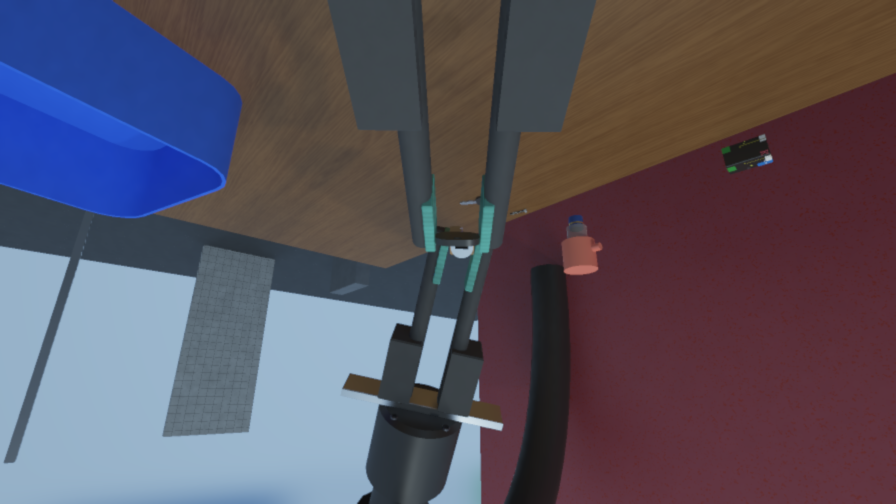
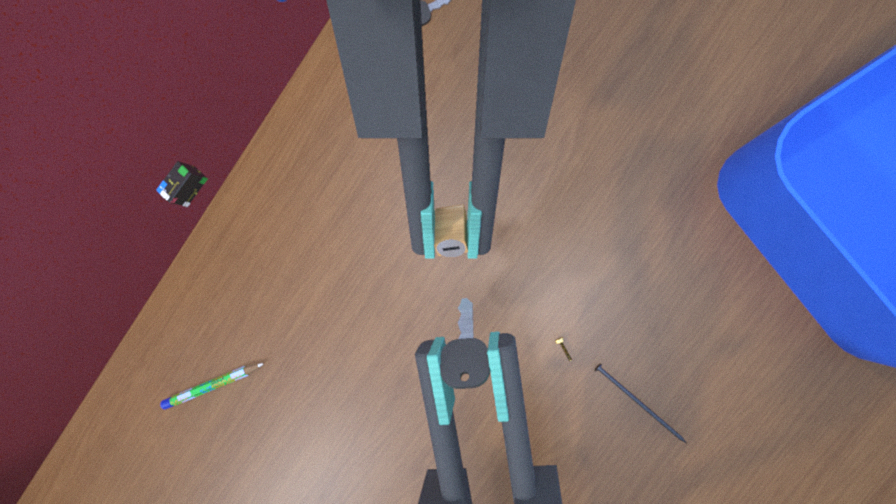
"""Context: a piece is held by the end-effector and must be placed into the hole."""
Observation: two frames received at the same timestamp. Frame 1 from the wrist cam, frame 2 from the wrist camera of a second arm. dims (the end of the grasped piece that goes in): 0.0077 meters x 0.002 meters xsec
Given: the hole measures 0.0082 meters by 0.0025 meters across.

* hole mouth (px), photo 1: (461, 247)
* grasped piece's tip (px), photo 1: (456, 227)
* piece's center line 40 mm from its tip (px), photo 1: (457, 242)
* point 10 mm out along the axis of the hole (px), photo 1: (462, 250)
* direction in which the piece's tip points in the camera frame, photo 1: [0.01, -0.24, 0.97]
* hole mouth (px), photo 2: (451, 248)
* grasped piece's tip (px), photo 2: (464, 299)
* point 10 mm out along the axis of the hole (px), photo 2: (451, 266)
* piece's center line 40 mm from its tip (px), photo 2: (465, 383)
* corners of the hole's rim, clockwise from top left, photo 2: (442, 248), (459, 245), (460, 249), (443, 251)
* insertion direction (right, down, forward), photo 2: [0.00, -0.81, 0.59]
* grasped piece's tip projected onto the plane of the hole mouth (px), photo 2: (464, 265)
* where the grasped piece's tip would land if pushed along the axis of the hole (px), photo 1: (457, 221)

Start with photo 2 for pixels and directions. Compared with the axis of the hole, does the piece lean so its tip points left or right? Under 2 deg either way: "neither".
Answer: neither

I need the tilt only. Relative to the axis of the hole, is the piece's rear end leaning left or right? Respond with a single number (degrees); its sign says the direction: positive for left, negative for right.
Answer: 1

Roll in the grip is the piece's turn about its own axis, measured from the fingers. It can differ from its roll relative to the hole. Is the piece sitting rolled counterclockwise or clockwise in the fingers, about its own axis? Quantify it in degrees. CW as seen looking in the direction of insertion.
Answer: 0 deg

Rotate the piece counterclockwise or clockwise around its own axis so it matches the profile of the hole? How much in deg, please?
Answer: 0 deg

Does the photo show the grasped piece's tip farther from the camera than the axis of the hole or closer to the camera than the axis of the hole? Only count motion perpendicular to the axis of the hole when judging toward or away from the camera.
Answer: farther

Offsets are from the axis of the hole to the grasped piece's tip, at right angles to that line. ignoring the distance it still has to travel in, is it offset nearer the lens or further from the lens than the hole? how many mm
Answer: further from the lens, 14.5 mm
